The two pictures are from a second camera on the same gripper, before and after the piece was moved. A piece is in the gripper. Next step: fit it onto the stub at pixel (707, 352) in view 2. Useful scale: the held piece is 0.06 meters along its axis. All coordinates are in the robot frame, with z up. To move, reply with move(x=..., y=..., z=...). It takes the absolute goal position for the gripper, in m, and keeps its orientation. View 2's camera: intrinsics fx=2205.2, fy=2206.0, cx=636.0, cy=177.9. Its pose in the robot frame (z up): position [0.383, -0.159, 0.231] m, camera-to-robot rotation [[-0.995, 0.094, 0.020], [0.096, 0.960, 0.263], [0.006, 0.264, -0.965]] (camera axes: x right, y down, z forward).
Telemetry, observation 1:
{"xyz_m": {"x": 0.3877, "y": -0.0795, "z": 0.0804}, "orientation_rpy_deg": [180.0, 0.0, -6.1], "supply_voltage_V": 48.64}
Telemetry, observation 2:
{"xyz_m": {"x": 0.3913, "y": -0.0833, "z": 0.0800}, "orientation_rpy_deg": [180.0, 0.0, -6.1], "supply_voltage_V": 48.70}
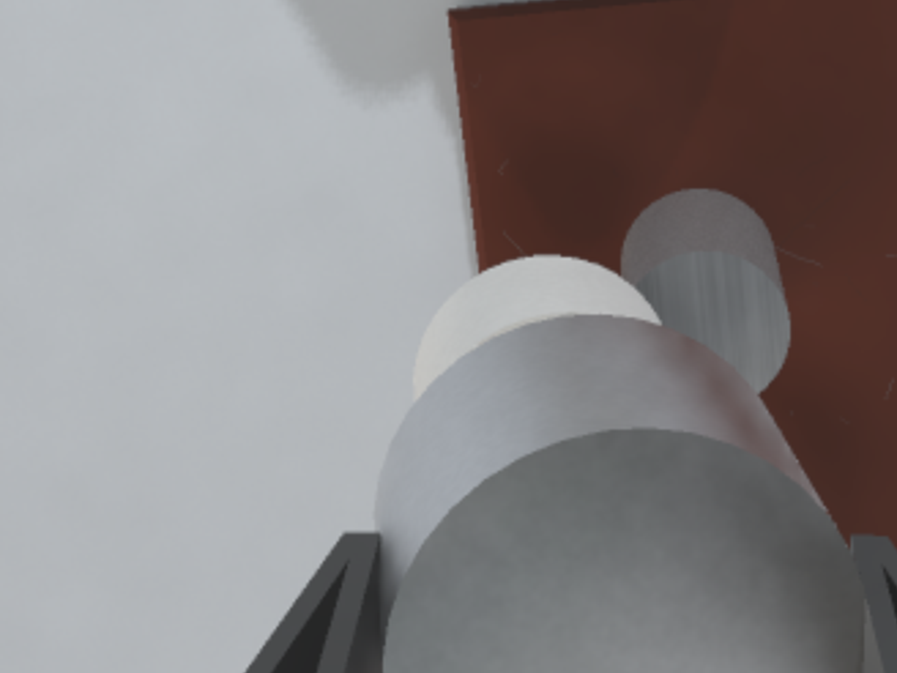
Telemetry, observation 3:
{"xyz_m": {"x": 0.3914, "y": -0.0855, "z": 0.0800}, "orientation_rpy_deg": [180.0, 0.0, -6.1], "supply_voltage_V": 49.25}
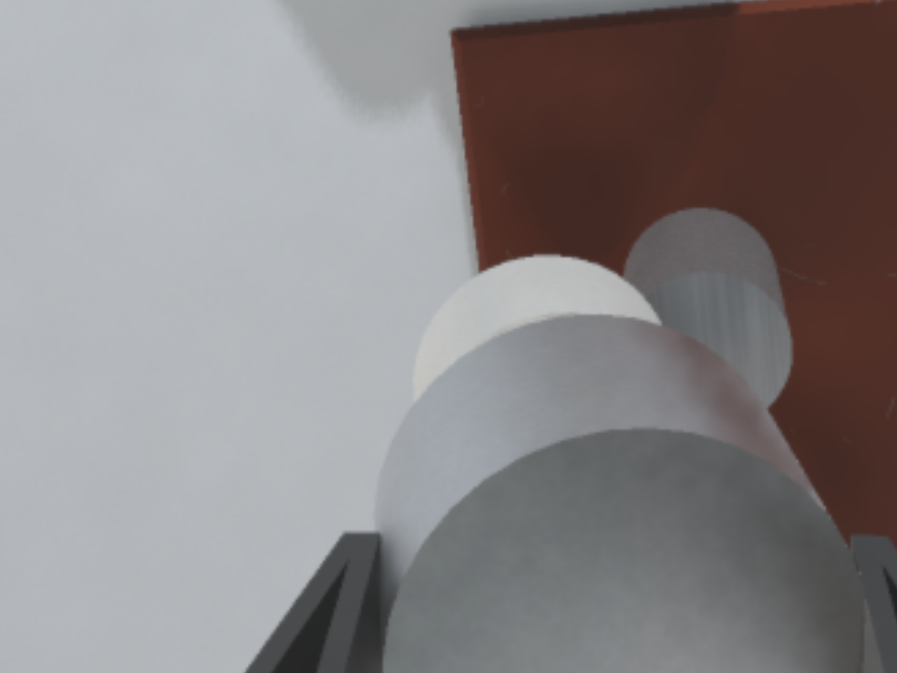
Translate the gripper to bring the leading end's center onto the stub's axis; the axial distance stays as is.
move(x=0.3756, y=-0.0842, z=0.0800)
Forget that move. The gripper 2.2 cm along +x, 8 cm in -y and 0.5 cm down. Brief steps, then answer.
Now at {"x": 0.3914, "y": -0.0855, "z": 0.0800}
Move by {"x": 0.0220, "y": -0.0800, "z": -0.0050}
x: 0.3914 + 0.0220 = 0.4134
y: -0.0855 - 0.0800 = -0.1655
z: 0.0800 - 0.0050 = 0.0750
Answer: move(x=0.4134, y=-0.1655, z=0.0750)
